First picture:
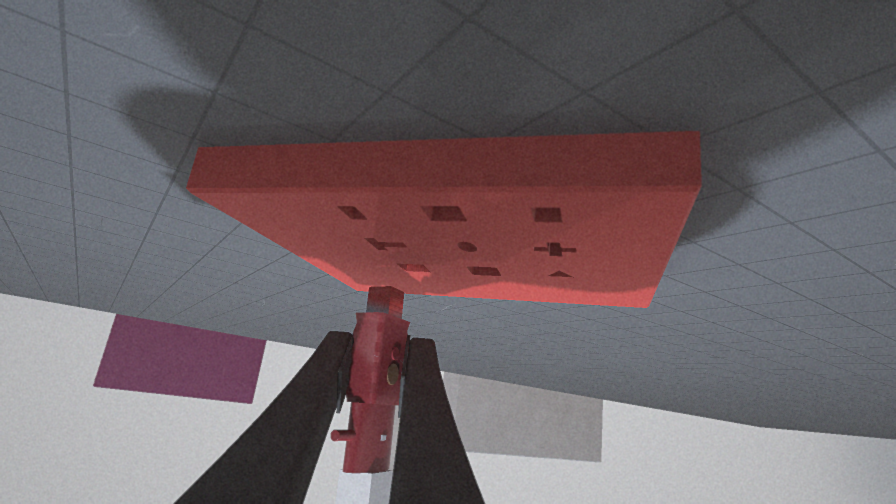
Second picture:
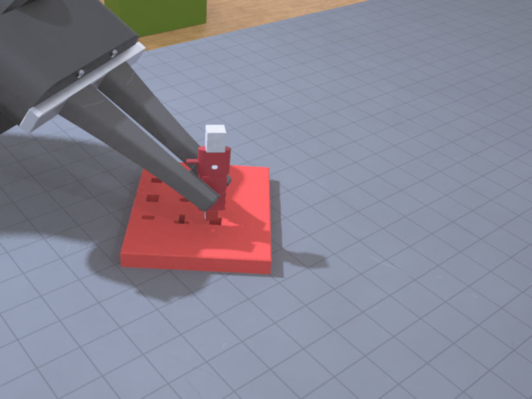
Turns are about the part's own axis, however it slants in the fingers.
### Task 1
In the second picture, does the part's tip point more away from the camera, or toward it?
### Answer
away

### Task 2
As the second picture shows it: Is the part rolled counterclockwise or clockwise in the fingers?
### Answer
counterclockwise

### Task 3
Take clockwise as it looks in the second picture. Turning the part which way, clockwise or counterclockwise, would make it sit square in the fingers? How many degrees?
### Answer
28.1° clockwise

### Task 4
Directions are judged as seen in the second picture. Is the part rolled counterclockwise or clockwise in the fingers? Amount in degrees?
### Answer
28.1° counterclockwise

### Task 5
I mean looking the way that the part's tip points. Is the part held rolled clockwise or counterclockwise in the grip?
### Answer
counterclockwise
